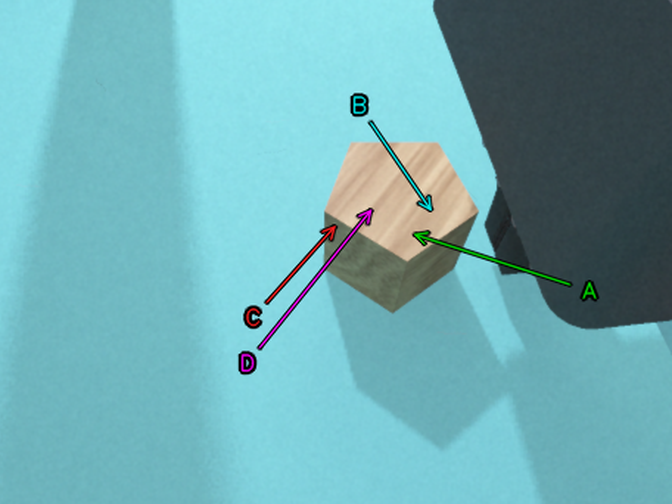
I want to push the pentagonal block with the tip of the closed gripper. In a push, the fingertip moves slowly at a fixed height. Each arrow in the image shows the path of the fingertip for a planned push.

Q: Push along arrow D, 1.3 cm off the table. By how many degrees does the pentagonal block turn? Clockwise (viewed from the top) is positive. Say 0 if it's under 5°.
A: 48
